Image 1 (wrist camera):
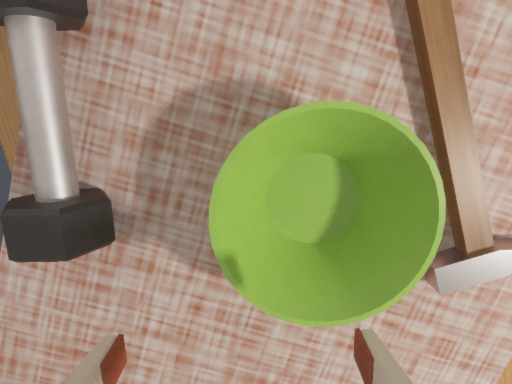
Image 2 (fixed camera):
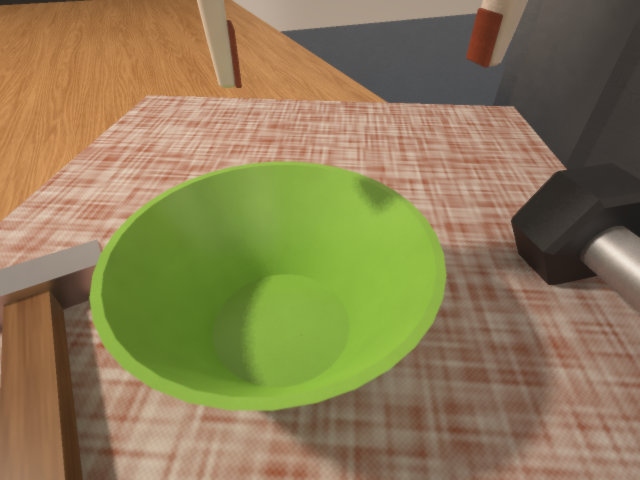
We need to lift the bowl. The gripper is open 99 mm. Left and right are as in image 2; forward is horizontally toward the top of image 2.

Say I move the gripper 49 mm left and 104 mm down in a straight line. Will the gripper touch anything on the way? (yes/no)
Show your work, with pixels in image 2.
Path of the gripper's tip: (365, 71) to (266, 260)
Height above the table: 103 mm to -1 mm
After 57 mm, a finger hits the bowl at (186, 187).
Answer: yes
